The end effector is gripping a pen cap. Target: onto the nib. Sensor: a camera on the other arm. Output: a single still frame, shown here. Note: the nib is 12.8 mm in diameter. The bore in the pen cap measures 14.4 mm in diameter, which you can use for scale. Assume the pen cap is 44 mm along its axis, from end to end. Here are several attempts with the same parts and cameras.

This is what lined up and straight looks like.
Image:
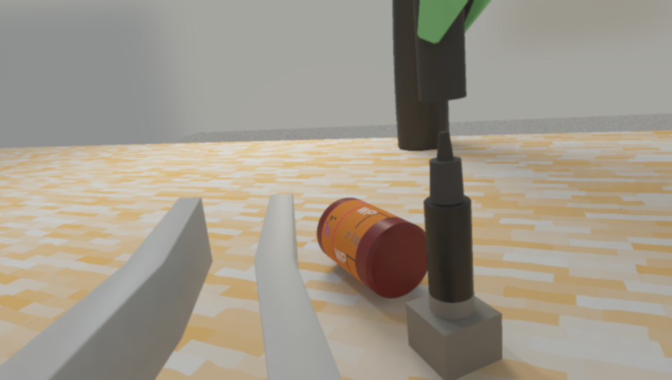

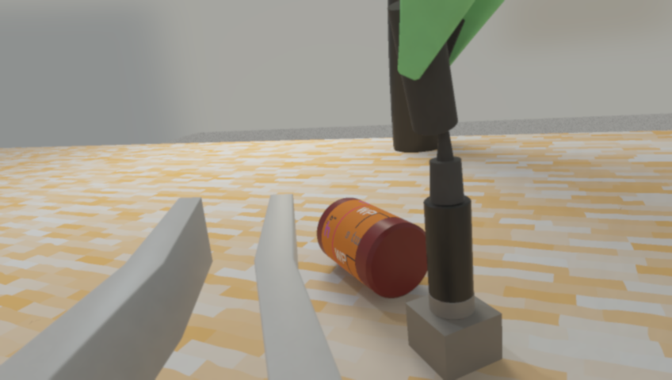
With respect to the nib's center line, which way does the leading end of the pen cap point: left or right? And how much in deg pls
right, 6.3 deg

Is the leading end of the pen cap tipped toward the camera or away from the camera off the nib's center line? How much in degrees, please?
away, 17.2 deg

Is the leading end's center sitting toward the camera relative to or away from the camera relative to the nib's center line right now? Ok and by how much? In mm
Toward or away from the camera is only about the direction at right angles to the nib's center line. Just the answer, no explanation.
away, 0.9 mm

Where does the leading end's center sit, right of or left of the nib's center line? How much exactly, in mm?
left, 3.0 mm
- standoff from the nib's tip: 2.6 mm

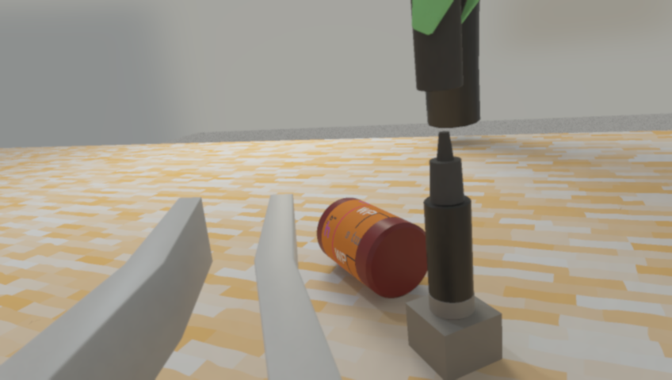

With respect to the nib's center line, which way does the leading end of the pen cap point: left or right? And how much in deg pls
right, 0.1 deg

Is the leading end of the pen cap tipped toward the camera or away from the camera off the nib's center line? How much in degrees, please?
away, 4.9 deg

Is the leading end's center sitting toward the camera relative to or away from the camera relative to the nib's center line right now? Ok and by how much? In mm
away, 3.2 mm

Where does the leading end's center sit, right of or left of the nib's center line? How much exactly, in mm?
left, 0.9 mm
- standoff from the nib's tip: 15.7 mm

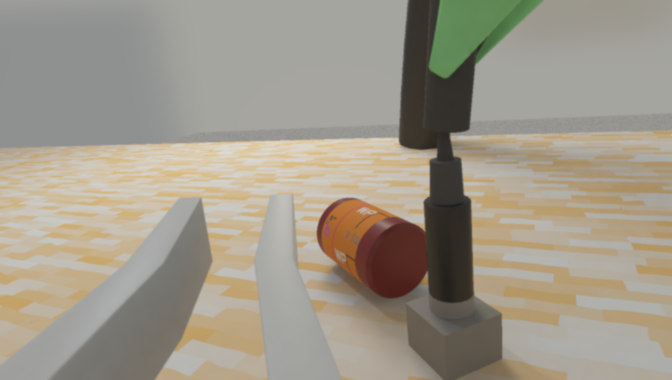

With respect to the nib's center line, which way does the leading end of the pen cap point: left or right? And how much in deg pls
left, 6.1 deg

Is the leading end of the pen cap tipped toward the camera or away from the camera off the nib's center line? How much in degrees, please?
away, 2.1 deg

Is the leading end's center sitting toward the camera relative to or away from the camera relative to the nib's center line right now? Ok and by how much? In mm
away, 1.3 mm

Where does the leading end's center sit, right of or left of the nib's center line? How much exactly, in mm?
right, 0.8 mm
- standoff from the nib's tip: 1.0 mm

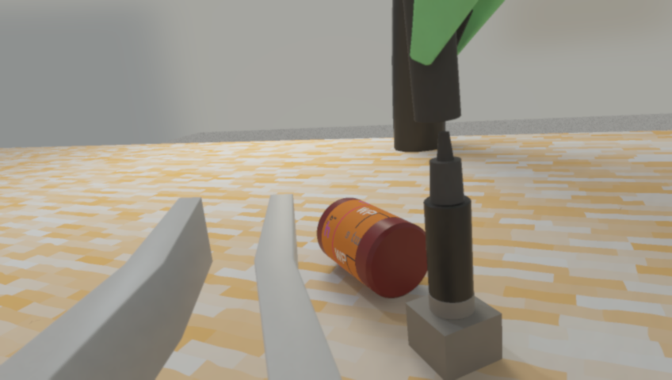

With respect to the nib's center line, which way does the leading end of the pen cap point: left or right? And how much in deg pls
right, 1.7 deg

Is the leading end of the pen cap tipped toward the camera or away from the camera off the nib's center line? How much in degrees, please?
away, 1.7 deg

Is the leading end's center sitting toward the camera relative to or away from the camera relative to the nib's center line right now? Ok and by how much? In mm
toward, 1.2 mm

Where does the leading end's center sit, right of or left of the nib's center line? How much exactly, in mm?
left, 2.0 mm
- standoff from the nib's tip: 5.2 mm

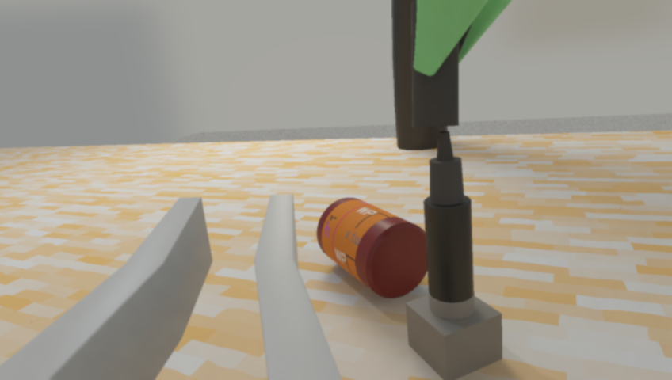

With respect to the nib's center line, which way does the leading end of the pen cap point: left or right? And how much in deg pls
left, 2.4 deg

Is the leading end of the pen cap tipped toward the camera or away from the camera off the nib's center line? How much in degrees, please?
toward, 9.6 deg

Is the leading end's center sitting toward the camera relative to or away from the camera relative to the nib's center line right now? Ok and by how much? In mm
away, 0.8 mm

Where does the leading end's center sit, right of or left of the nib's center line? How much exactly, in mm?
left, 2.9 mm
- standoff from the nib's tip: 2.0 mm

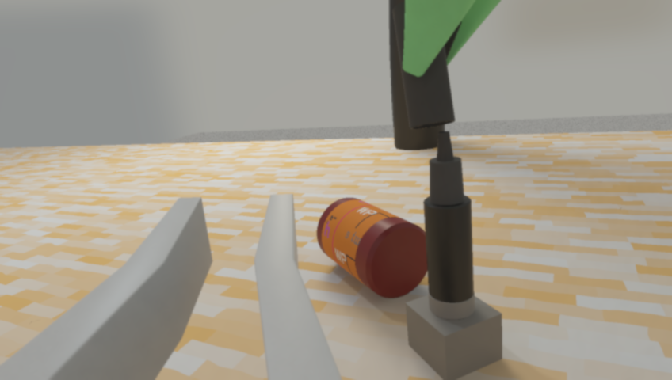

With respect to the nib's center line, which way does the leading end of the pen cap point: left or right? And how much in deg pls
right, 5.5 deg

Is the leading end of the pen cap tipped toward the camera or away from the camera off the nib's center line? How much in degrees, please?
toward, 14.3 deg

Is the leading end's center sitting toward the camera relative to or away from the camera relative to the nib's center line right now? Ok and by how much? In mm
away, 1.1 mm

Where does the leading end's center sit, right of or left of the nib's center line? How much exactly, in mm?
left, 4.0 mm
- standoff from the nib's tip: 2.6 mm

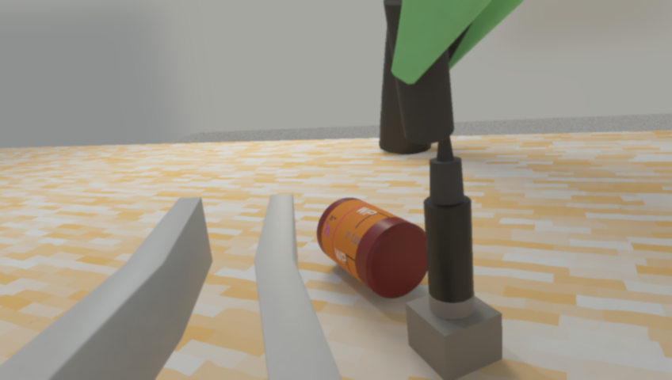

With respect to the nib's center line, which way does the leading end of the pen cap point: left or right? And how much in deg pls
right, 2.9 deg

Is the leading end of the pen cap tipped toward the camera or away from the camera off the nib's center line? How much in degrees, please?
away, 20.2 deg

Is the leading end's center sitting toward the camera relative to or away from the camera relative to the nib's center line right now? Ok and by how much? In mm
toward, 13.6 mm

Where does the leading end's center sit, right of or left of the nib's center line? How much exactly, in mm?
left, 5.0 mm
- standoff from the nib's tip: 2.9 mm
